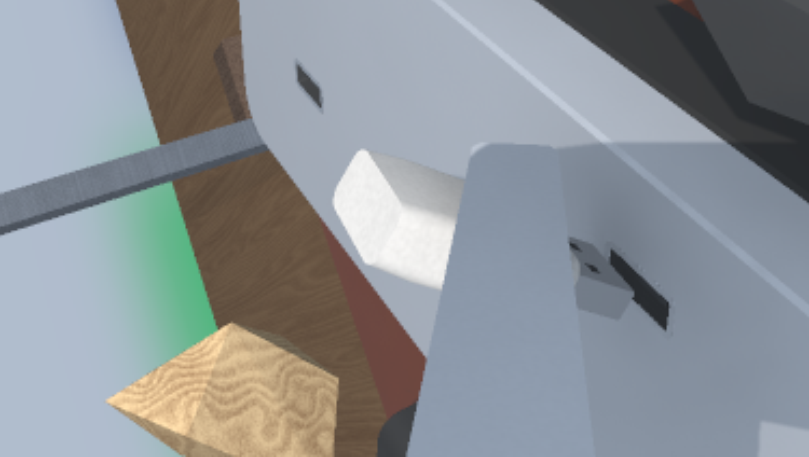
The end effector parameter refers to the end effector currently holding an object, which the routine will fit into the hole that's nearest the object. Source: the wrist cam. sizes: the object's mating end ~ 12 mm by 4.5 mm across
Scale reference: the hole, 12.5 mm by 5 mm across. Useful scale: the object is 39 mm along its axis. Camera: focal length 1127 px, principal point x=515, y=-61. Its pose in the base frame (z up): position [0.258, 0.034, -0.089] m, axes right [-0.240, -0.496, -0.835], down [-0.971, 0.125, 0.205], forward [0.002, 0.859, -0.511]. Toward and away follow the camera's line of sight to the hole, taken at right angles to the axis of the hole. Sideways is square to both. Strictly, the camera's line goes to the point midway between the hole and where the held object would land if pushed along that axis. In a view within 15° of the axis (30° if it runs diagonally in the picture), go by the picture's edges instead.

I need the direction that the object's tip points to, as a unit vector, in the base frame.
[-0.56, 0.12, -0.82]

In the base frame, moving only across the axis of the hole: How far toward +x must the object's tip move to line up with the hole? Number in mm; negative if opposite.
-1.2

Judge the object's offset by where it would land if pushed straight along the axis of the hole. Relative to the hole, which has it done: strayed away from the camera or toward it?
away

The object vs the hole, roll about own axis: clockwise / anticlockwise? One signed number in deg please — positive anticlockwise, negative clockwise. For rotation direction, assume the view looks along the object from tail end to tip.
3

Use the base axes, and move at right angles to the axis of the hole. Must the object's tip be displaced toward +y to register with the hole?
no

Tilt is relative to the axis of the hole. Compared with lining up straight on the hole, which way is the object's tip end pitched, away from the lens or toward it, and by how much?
Away from the lens, 21°

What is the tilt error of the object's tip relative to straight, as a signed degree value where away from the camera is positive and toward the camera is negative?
+21°

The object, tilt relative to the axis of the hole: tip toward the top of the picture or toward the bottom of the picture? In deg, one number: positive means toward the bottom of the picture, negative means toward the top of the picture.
29

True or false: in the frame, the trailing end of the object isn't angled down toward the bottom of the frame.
True

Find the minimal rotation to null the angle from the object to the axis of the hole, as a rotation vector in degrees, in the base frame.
[-7, -34, 0]

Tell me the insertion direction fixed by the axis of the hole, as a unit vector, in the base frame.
[0.00, 0.00, -1.00]
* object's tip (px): x=605, y=281
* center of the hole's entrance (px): x=638, y=288
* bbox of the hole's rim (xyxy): [608, 247, 670, 332]
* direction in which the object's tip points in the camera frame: [0.76, 0.39, 0.52]
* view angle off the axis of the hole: 59°
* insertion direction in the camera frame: [0.83, -0.21, 0.51]
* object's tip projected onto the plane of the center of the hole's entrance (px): x=617, y=276
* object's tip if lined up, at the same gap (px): x=625, y=294
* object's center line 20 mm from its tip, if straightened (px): x=480, y=338
